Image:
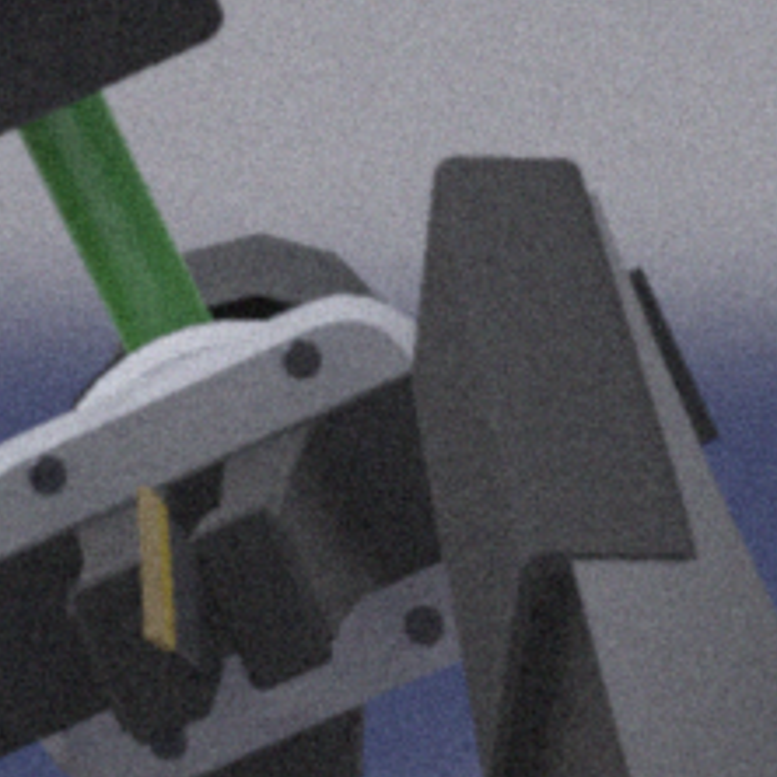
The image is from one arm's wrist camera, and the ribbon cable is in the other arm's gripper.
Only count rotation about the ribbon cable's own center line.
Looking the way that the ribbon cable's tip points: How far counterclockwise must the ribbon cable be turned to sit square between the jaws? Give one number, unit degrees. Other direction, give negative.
-20
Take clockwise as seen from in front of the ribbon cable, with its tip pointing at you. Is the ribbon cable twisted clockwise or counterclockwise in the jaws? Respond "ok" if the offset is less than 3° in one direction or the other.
Clockwise
